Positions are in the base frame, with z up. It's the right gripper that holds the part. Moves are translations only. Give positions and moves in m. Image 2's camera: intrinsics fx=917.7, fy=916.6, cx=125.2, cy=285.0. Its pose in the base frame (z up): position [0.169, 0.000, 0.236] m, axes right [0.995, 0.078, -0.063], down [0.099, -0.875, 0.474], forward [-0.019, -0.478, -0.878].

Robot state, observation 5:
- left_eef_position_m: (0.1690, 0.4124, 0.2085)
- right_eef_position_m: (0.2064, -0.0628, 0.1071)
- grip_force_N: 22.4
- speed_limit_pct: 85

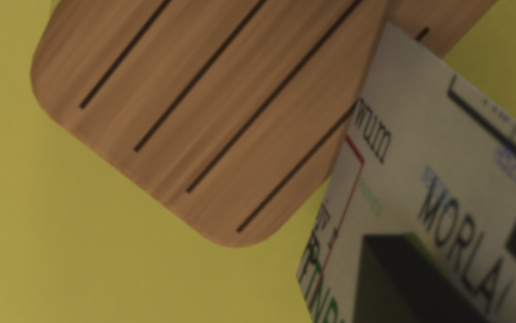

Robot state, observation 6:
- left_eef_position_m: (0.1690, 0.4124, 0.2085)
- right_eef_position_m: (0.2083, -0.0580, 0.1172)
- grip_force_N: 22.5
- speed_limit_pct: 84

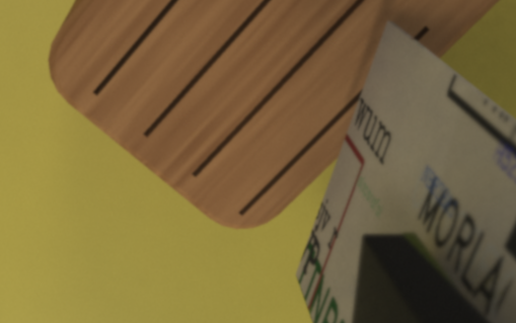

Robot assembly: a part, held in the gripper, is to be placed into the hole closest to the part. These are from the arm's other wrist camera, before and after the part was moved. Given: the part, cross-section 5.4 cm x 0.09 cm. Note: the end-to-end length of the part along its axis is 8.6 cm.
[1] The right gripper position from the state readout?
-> (0.2083, -0.0580, 0.1172)
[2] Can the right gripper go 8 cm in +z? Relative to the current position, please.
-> (0.0000, 0.0000, 0.0800)
